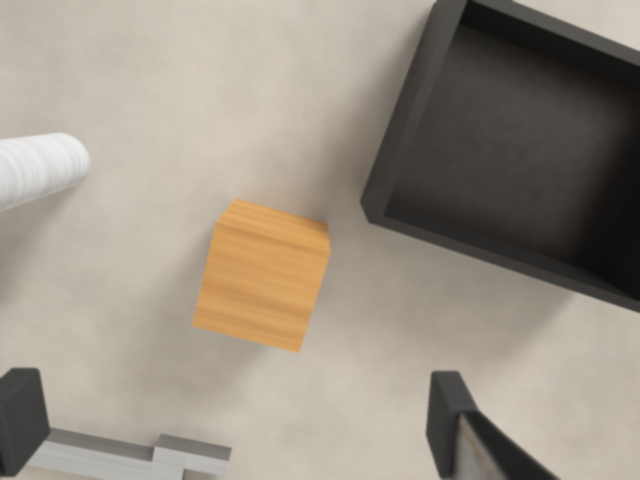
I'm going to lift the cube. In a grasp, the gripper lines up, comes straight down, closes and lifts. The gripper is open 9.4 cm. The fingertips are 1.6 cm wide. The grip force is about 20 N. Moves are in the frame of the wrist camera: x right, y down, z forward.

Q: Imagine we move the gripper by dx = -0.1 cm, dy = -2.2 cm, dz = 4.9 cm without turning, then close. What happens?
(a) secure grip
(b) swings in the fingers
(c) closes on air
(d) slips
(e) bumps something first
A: c

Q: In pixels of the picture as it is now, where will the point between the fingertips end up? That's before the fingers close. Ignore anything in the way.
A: (259, 290)

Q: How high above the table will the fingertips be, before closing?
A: 4.3 cm

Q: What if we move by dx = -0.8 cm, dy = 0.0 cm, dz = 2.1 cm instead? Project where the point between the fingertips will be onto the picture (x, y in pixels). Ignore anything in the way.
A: (224, 377)

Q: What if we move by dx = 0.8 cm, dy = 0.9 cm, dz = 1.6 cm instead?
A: (276, 416)

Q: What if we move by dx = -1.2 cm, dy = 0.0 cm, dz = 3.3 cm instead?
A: (217, 366)

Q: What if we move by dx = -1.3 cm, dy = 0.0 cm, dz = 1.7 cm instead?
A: (202, 382)

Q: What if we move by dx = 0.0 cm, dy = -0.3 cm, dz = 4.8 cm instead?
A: (261, 346)

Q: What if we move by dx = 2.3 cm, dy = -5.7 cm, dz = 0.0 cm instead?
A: (331, 170)

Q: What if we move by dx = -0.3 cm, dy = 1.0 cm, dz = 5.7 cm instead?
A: (256, 375)
